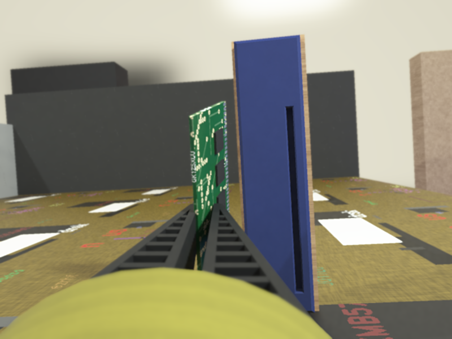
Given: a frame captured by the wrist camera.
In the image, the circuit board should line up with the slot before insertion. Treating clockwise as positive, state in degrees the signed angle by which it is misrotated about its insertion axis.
+4°
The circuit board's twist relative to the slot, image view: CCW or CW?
CW
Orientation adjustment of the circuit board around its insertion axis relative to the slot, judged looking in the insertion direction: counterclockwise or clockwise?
counterclockwise
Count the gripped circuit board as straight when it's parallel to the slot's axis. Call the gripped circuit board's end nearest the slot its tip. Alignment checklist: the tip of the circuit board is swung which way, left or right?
right
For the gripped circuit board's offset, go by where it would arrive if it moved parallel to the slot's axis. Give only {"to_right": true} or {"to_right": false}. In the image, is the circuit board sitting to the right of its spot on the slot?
{"to_right": false}
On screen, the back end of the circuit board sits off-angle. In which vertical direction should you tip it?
Up
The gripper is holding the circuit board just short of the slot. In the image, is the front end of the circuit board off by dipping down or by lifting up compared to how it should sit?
up
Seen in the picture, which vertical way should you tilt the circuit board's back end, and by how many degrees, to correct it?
Up, 13°
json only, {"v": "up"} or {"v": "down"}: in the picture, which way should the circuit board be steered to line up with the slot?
{"v": "down"}
